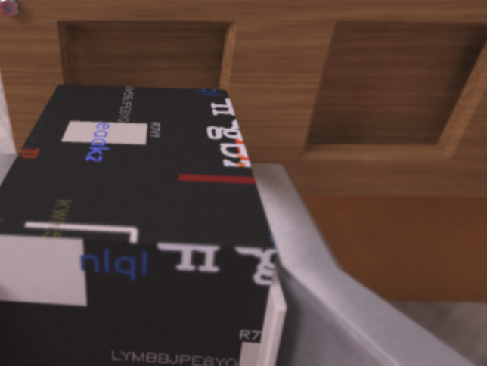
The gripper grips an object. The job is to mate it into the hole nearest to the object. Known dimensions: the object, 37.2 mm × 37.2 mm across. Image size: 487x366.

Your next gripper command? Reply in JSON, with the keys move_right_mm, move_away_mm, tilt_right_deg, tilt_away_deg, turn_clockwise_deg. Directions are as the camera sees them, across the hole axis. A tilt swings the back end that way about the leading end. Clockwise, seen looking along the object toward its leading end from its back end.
{"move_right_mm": 1.4, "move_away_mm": -9.2, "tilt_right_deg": 3, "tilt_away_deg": 8, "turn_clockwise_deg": 0}
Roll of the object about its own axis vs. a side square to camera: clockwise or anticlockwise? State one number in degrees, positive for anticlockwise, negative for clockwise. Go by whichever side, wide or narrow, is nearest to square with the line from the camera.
4
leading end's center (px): (140, 158)
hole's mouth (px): (146, 96)
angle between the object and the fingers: 0 degrees
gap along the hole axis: 12.7 mm
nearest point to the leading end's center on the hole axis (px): (146, 127)
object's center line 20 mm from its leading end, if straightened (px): (140, 227)
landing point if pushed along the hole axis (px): (140, 125)
